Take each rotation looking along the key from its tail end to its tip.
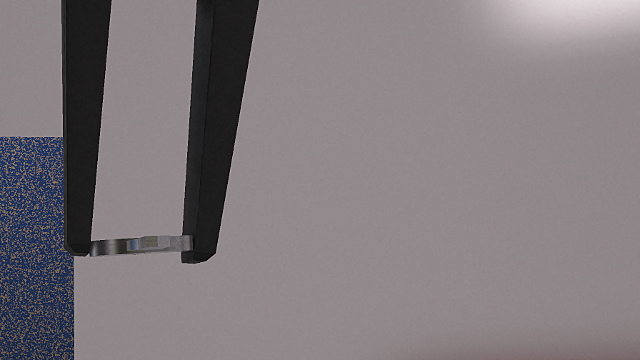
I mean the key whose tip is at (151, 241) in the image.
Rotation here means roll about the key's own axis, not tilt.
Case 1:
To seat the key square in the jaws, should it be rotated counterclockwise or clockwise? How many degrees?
7° counterclockwise
